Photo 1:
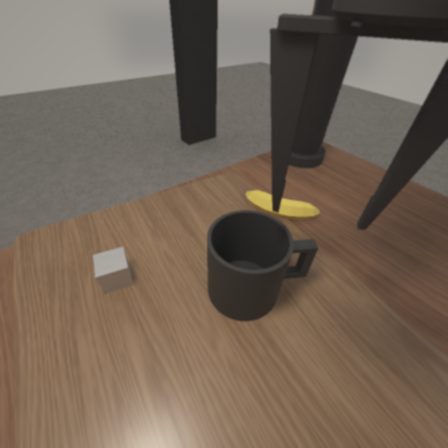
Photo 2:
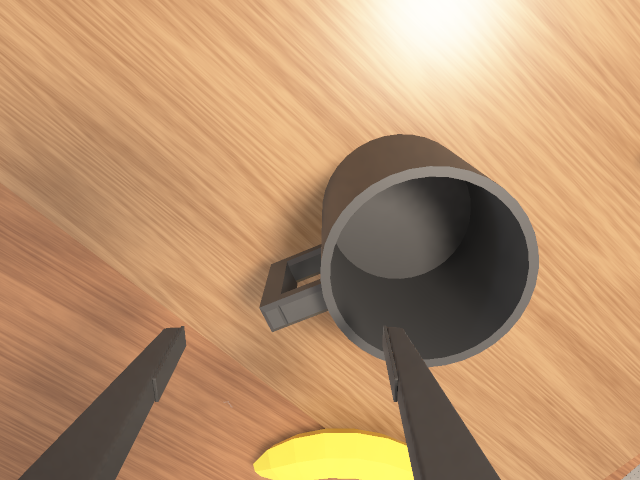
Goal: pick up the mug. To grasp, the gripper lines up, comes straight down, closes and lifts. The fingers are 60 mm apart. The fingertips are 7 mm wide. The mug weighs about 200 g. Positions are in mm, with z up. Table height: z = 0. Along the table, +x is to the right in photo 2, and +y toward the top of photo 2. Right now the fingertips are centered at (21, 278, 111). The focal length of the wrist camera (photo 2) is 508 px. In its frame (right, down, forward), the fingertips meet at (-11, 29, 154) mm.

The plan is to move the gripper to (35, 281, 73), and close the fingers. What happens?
It's held firmly, and lifts cleanly.

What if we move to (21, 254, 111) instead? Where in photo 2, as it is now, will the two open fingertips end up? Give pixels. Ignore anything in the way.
(191, 399) and (379, 400)

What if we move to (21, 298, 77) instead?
(205, 235) and (374, 235)

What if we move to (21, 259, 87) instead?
(207, 347) and (373, 347)

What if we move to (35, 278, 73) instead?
(249, 284) and (409, 283)
